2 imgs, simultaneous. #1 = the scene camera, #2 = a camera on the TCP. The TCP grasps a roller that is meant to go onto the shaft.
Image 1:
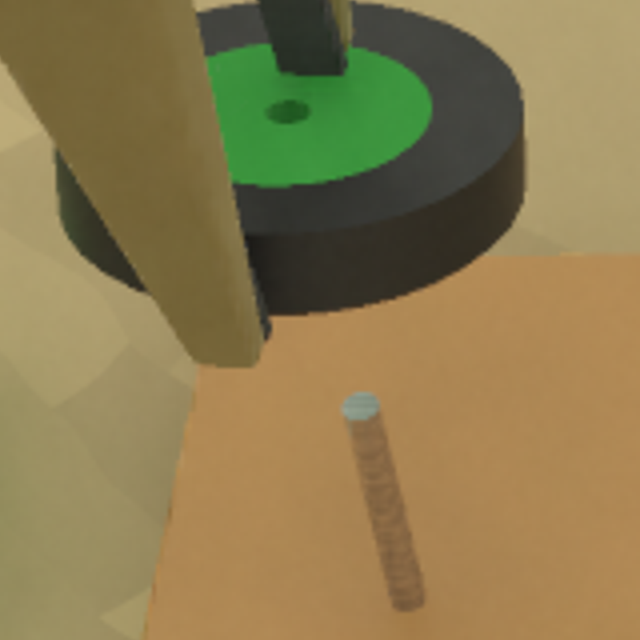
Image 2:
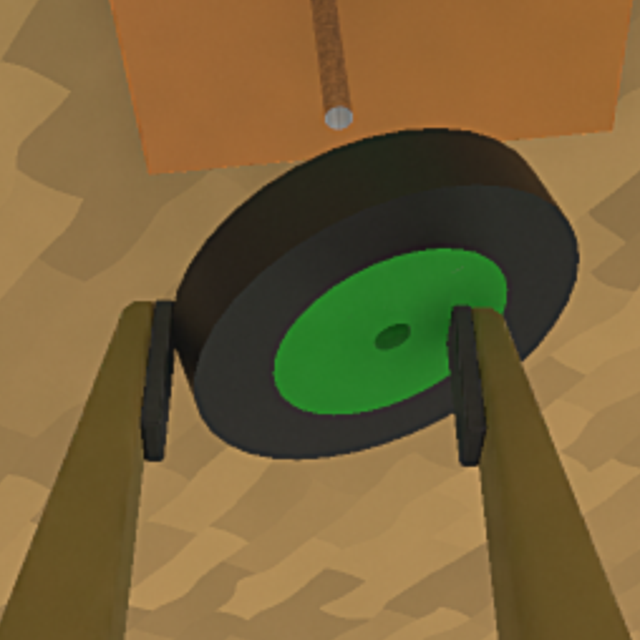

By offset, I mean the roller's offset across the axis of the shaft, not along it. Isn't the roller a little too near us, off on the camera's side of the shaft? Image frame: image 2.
Yes
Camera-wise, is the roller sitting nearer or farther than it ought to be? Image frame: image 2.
nearer
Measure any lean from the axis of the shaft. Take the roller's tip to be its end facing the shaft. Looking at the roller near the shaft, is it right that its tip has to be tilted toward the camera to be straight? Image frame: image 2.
No
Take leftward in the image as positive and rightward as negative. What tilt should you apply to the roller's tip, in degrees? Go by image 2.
-16°
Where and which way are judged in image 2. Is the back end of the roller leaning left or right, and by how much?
Right, 16°
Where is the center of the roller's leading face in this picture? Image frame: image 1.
[292, 196]
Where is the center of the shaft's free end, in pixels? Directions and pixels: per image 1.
[360, 406]
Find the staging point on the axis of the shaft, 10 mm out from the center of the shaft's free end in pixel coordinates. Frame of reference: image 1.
[344, 342]
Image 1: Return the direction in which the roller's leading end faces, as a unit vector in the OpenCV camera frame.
[0.02, 0.92, 0.40]
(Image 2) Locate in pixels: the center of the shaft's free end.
[338, 118]
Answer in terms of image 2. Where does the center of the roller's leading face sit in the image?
[360, 275]
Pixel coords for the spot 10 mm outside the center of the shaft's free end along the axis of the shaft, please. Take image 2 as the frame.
[345, 164]
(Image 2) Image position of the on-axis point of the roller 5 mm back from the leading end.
[376, 306]
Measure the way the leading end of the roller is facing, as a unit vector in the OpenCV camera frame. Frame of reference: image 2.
[-0.35, -0.72, 0.60]
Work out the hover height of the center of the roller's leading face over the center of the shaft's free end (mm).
32.3
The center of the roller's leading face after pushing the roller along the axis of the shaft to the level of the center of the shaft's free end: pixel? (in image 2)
[338, 109]
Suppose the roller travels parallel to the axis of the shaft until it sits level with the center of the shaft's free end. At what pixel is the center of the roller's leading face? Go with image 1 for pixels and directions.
[345, 406]
